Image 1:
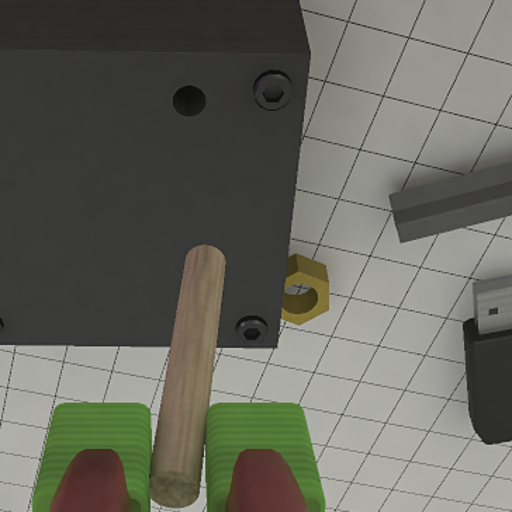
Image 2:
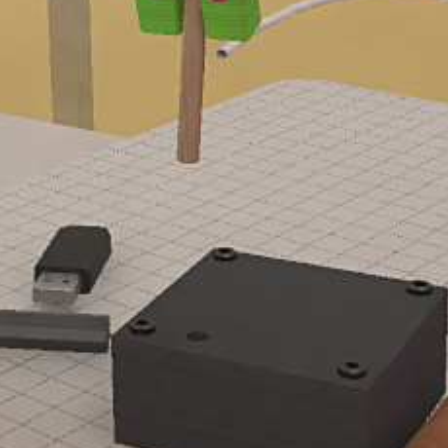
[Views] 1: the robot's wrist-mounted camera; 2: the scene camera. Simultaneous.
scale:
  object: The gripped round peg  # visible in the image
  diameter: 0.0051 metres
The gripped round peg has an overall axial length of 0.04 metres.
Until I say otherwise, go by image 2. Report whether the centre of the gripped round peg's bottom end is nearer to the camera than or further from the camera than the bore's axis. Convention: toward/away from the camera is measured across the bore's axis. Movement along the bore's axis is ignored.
further
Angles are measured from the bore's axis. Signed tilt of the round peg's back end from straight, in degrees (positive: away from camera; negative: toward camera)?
-6°
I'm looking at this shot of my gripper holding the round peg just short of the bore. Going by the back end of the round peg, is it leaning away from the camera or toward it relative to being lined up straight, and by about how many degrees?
Toward the camera, 6°
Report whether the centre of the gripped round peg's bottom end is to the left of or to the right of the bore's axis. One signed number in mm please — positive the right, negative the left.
-2
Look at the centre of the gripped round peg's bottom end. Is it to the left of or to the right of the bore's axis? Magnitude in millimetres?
2 mm left
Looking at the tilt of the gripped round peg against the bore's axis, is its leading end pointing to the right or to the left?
left
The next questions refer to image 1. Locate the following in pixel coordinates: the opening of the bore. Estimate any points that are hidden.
x=189, y=101
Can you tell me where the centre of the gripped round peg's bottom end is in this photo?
x=205, y=262
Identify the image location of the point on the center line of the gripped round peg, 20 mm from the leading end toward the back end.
x=191, y=358
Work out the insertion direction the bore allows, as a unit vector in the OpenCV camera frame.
[0.00, -0.69, 0.72]
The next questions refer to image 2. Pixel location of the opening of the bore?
x=197, y=336
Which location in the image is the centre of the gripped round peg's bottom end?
x=187, y=159
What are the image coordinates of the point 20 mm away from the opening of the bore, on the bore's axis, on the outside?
x=196, y=256
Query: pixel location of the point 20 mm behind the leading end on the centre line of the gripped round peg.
x=192, y=77
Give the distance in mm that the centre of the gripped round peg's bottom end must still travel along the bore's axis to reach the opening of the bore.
43 mm
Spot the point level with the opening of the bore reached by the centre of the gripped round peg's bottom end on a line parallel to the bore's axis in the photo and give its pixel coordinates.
x=190, y=335
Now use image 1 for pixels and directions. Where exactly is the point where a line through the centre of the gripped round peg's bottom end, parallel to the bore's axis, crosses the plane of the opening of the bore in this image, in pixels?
x=200, y=101
